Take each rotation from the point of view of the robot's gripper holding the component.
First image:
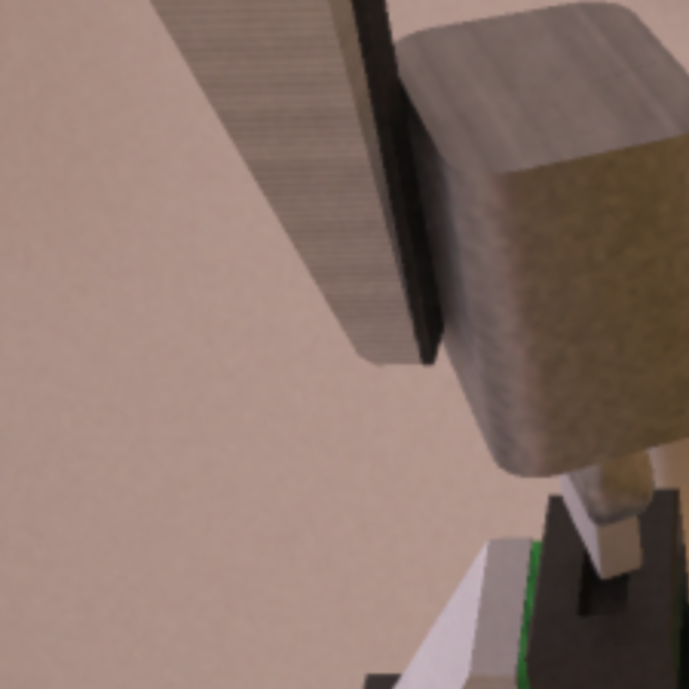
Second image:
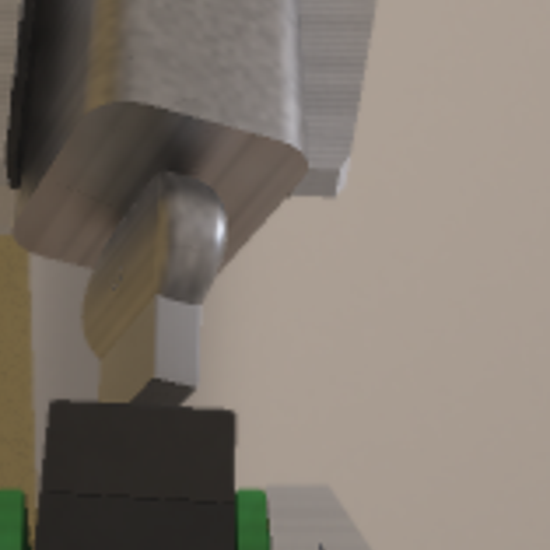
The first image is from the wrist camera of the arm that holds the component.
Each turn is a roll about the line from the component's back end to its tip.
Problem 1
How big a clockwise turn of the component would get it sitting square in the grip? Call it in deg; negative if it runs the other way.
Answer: 22

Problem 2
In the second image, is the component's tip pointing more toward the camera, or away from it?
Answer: toward

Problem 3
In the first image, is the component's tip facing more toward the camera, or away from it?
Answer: away
